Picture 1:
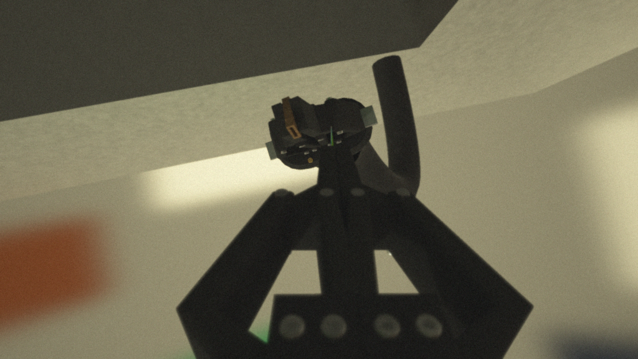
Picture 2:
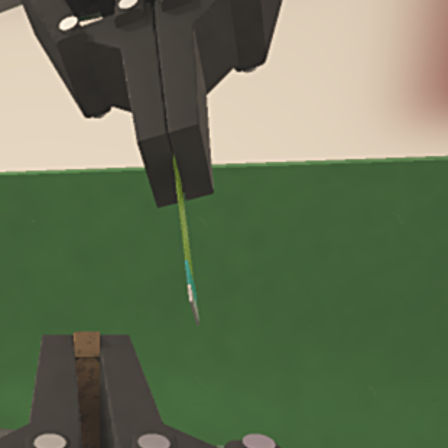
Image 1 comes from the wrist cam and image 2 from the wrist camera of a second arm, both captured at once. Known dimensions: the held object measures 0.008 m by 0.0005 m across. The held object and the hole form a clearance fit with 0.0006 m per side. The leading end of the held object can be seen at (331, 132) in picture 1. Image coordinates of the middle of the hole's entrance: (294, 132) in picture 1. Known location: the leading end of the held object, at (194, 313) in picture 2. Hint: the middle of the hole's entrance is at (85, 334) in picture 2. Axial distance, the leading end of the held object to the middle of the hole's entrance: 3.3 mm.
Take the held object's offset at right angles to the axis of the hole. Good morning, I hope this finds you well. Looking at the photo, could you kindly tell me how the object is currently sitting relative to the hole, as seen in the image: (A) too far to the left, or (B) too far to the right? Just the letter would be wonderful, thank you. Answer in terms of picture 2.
B
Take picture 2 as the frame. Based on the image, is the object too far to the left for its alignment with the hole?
No
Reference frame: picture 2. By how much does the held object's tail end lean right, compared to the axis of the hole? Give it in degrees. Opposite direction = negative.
-3
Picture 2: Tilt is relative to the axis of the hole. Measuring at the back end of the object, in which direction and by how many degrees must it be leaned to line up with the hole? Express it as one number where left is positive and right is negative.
-3°
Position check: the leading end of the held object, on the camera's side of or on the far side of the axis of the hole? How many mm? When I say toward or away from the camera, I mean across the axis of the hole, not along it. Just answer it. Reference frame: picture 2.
5 mm to the camera's side
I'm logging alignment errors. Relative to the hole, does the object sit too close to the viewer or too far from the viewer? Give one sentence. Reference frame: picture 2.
It sits too close to the viewer.
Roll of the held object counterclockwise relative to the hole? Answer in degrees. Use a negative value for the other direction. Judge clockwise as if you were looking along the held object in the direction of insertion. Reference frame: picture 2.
-21
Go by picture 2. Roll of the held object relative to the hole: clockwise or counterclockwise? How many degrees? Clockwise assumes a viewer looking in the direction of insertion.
21 degrees clockwise
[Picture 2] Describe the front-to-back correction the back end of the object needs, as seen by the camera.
Leaning toward the camera
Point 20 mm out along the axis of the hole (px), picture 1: (298, 160)
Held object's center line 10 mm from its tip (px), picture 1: (331, 139)
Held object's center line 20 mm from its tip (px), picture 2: (185, 235)
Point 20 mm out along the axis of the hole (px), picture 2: (85, 235)
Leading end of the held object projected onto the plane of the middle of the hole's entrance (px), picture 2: (194, 330)
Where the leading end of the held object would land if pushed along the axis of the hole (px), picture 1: (330, 128)
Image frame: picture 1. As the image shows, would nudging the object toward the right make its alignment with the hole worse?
Yes
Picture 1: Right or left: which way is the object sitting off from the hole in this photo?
right
